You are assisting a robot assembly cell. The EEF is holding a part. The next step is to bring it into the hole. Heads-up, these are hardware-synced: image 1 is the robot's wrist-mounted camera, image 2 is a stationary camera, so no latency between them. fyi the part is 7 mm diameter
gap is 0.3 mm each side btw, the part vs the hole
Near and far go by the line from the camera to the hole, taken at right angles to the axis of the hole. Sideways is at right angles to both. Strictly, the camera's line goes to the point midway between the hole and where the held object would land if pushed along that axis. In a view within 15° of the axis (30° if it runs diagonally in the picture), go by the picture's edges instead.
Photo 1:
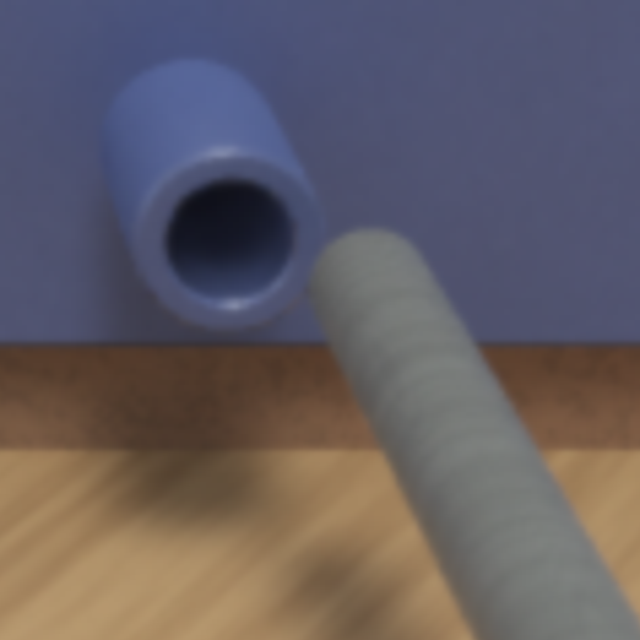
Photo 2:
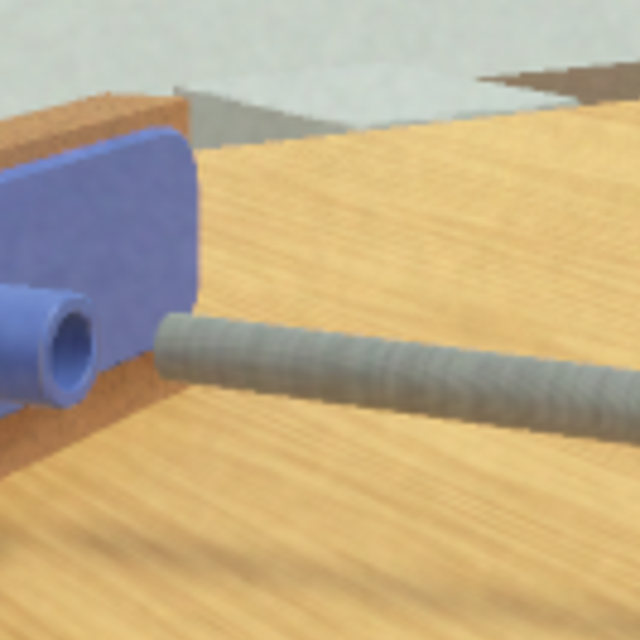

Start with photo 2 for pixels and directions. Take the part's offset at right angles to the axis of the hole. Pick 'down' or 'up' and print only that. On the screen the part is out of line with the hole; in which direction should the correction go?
down
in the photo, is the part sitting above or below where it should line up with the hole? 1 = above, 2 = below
1
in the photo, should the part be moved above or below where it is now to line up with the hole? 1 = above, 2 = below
2
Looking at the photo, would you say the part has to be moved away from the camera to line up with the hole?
No
